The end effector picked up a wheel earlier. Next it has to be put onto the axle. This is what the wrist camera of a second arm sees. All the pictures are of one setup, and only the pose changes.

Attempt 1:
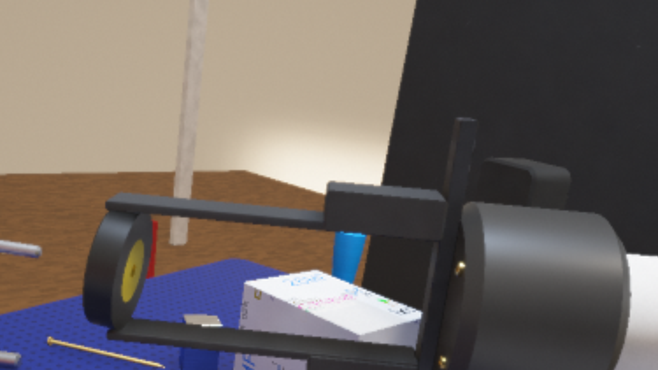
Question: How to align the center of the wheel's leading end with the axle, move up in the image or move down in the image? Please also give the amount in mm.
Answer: 0.5 mm up
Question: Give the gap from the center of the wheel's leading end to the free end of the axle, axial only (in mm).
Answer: 25.5

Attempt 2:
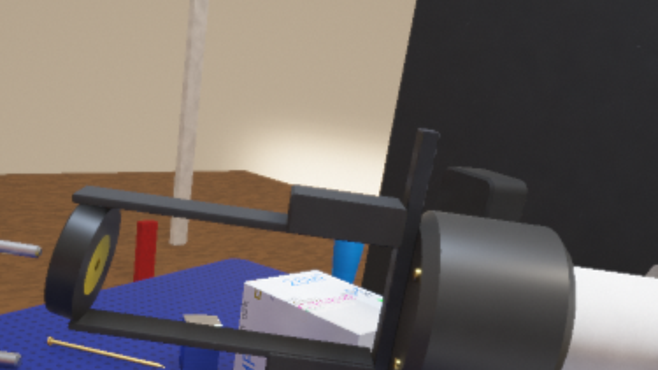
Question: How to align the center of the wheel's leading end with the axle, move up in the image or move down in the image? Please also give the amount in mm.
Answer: 0.9 mm down
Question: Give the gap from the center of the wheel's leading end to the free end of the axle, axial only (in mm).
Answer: 11.5

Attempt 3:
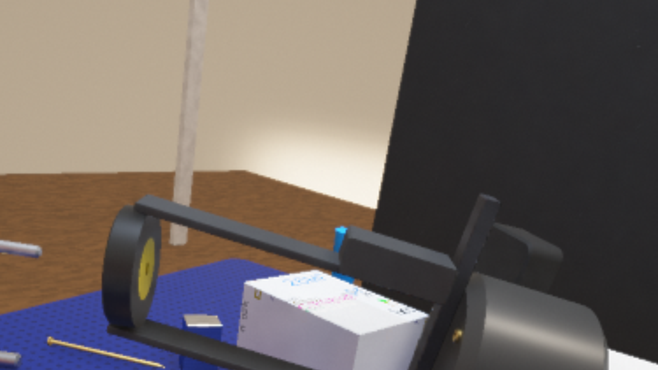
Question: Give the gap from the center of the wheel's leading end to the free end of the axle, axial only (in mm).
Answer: 29.2

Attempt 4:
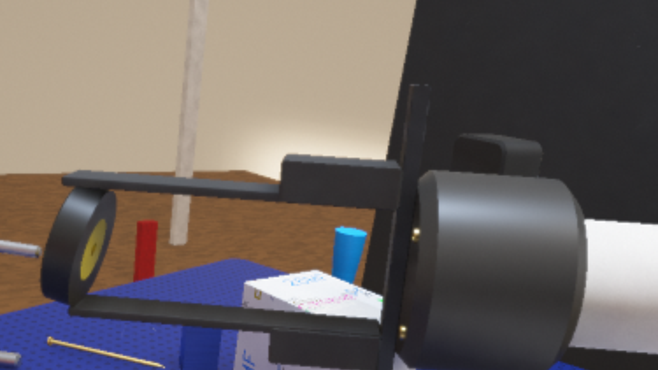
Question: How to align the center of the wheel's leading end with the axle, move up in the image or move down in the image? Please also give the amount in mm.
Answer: 6.2 mm down
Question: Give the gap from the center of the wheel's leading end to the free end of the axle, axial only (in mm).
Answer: 9.8

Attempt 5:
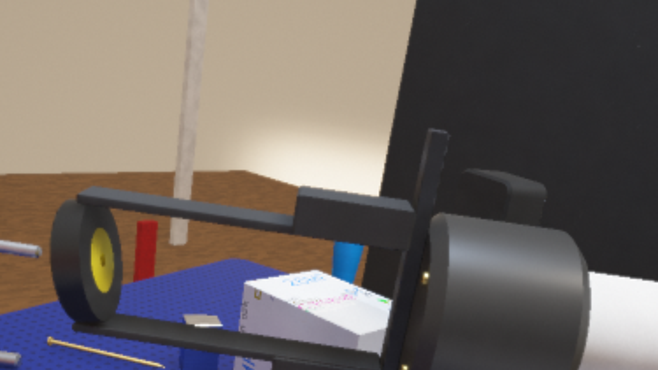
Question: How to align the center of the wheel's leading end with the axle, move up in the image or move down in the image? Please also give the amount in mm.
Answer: 1.3 mm up
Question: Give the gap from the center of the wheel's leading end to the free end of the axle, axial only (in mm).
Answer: 13.9

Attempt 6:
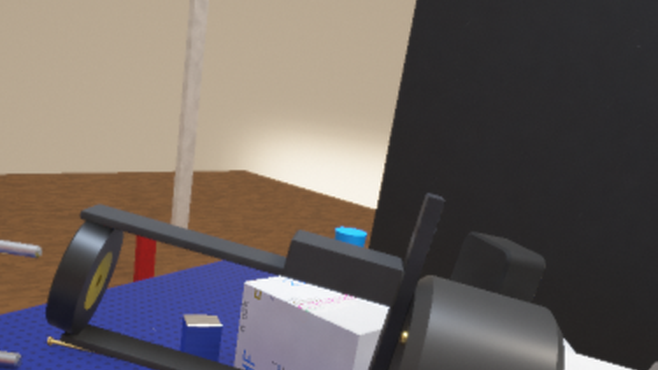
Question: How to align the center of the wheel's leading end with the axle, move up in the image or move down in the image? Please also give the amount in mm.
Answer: 4.5 mm up
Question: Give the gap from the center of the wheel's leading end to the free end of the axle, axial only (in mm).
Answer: 11.4

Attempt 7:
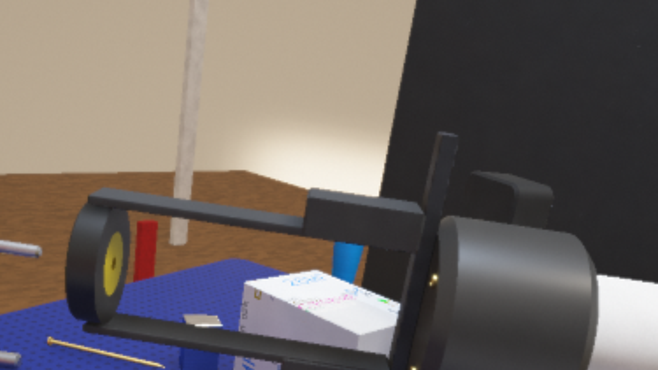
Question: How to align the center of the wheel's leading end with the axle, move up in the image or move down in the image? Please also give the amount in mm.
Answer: 0.0 mm
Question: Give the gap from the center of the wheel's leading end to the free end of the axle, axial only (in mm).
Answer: 17.3

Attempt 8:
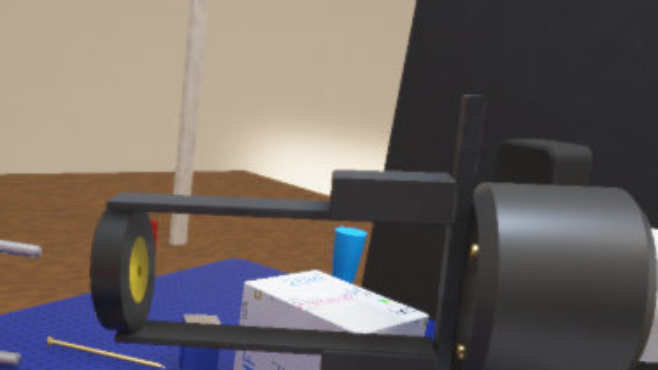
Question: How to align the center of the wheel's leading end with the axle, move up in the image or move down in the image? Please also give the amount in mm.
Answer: 1.7 mm up
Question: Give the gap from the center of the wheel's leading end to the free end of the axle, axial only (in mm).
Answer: 28.8
